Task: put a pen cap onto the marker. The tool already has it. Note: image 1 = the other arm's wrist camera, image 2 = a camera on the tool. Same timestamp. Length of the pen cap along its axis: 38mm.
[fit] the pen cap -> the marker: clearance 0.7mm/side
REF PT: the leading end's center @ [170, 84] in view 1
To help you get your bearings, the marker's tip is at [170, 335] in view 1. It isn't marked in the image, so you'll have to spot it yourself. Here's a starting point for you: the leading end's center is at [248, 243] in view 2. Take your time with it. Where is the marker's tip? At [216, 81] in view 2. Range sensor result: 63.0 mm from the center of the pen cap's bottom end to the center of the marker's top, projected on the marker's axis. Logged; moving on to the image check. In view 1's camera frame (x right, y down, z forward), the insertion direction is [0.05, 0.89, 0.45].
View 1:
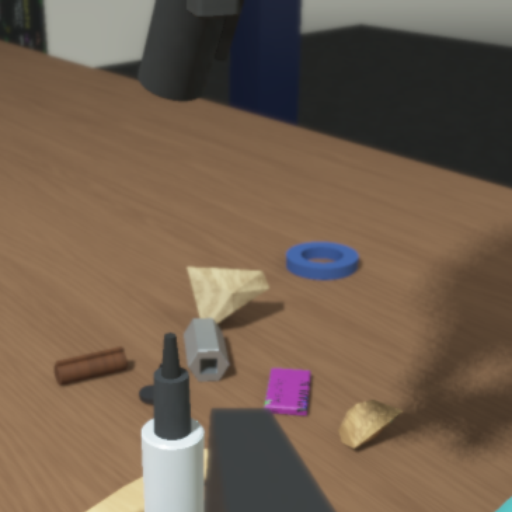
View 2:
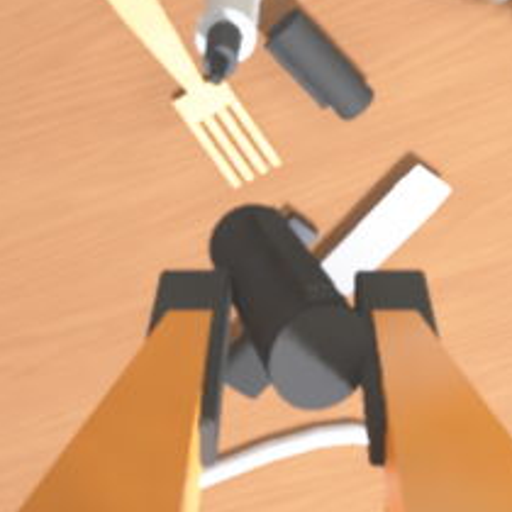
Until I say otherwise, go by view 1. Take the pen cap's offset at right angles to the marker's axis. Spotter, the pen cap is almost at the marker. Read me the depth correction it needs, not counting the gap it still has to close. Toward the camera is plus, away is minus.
-11 mm

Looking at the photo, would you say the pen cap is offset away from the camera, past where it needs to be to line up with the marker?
No

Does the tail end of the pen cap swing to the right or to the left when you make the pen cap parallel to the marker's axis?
Left

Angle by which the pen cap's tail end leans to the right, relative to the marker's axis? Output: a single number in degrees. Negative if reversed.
14.7

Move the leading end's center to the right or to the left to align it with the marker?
Left

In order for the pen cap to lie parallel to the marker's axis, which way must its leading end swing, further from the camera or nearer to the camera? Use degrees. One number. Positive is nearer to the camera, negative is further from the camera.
15.5

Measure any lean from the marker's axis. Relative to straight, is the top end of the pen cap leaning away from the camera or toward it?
It leans 15.5 degrees toward the camera.
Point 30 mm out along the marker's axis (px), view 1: [167, 219]
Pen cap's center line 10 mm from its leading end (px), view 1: [182, 38]
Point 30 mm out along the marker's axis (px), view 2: [204, 144]
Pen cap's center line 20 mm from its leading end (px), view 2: [282, 296]
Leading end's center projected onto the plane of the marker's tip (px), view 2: [261, 82]
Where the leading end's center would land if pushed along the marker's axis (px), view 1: [176, 355]
